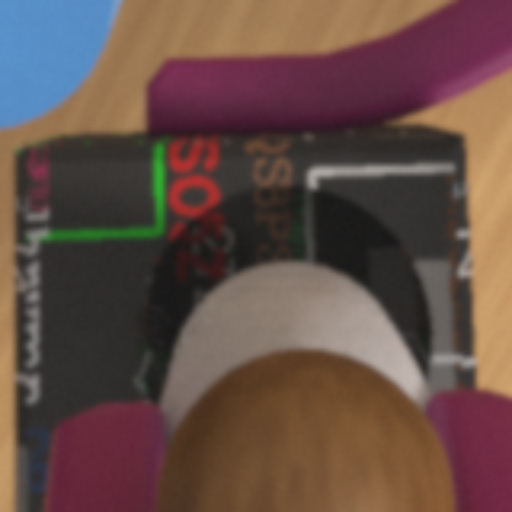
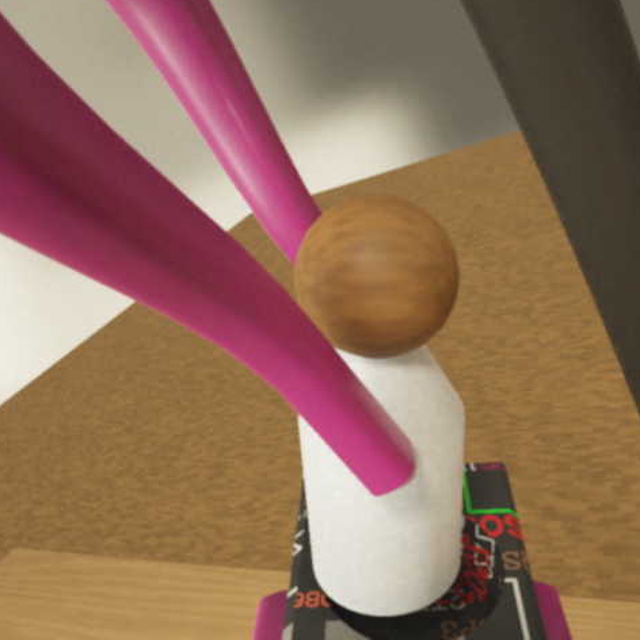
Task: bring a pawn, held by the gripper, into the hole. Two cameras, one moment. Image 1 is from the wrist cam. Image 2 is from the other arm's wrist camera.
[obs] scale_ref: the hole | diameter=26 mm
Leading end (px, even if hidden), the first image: [288, 384]
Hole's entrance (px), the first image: [285, 336]
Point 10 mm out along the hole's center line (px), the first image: [287, 354]
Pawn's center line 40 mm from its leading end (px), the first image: [303, 492]
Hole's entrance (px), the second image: [413, 568]
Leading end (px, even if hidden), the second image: [387, 557]
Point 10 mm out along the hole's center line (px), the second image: [412, 515]
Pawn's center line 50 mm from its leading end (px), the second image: [375, 220]
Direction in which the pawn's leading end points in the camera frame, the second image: [0.01, 0.88, 0.48]
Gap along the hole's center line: 2.4 mm
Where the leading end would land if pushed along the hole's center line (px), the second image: [387, 569]
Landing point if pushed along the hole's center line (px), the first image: [288, 379]
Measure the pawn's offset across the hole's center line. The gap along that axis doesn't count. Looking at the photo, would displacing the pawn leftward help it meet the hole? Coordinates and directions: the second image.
No
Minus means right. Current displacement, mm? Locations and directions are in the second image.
3.6 mm
